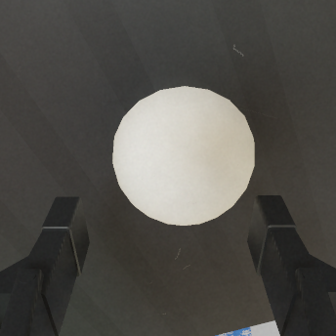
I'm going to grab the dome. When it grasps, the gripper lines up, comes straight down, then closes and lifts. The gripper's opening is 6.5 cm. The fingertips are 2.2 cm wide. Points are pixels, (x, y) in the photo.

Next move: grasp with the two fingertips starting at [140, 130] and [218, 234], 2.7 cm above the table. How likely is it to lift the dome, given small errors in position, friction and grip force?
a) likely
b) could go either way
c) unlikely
c
